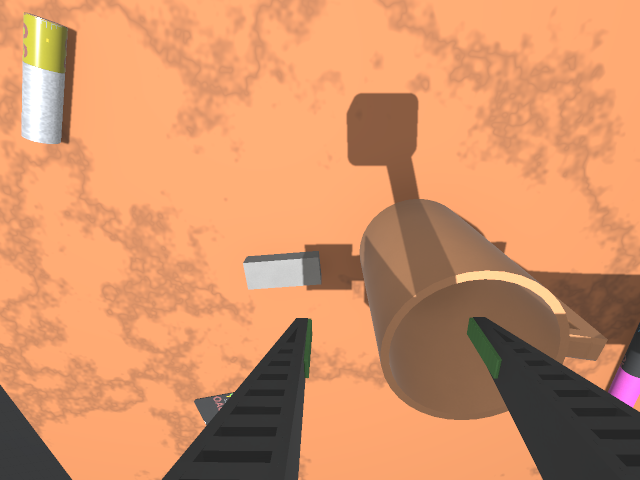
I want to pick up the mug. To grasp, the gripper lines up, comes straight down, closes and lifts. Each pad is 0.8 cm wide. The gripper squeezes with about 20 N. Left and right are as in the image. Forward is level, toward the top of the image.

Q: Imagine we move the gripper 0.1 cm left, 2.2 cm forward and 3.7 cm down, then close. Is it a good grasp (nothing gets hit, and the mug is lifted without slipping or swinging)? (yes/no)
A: no
